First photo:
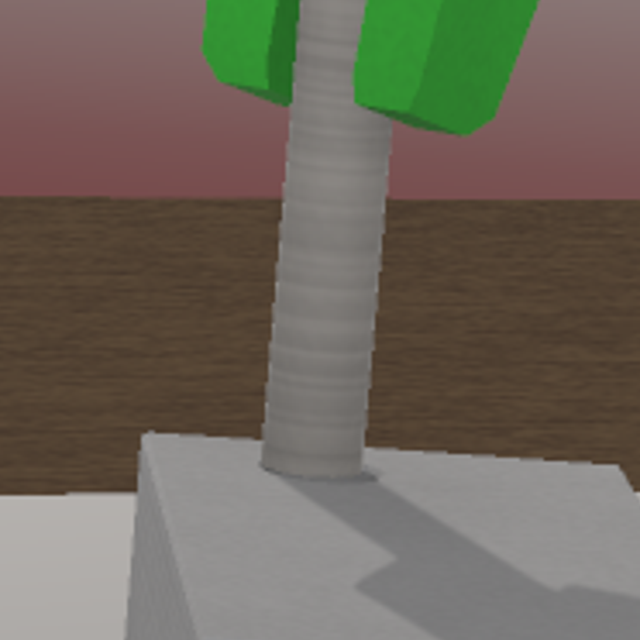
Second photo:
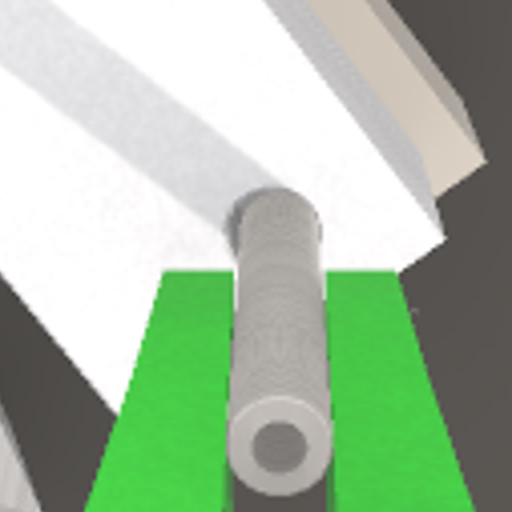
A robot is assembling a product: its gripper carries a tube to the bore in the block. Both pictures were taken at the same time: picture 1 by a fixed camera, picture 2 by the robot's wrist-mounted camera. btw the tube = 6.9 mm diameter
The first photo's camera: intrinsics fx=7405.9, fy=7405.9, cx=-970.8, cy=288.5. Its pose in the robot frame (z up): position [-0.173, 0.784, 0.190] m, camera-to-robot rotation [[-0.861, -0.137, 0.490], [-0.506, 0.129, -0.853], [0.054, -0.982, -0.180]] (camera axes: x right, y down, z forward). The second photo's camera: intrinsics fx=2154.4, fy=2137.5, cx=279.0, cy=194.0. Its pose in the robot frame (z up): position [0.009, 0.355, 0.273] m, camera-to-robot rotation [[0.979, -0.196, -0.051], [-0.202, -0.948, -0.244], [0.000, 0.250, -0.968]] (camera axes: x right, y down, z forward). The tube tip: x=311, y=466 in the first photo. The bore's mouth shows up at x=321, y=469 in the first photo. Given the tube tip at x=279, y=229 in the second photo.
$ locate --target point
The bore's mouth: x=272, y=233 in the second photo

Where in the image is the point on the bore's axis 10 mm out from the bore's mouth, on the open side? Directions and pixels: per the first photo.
x=334, y=327
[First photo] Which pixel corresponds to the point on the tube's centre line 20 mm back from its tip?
x=336, y=180
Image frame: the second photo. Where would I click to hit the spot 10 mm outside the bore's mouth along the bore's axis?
x=272, y=265
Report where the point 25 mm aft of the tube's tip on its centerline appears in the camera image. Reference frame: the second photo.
x=279, y=316
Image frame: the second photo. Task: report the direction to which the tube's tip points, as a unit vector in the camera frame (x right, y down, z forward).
[0.00, -0.25, 0.97]
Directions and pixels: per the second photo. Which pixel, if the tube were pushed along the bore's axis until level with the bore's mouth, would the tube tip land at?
x=279, y=229
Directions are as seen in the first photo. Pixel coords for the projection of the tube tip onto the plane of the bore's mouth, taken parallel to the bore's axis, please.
x=310, y=468
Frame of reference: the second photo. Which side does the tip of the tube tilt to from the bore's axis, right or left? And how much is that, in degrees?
0°
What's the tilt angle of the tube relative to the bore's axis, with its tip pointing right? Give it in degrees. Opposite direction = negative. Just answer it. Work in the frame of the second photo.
0
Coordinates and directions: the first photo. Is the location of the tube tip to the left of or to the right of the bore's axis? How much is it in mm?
0.7 mm left
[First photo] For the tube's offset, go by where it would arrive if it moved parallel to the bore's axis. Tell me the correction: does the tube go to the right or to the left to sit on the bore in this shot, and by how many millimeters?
To the right, 0.7 millimeters
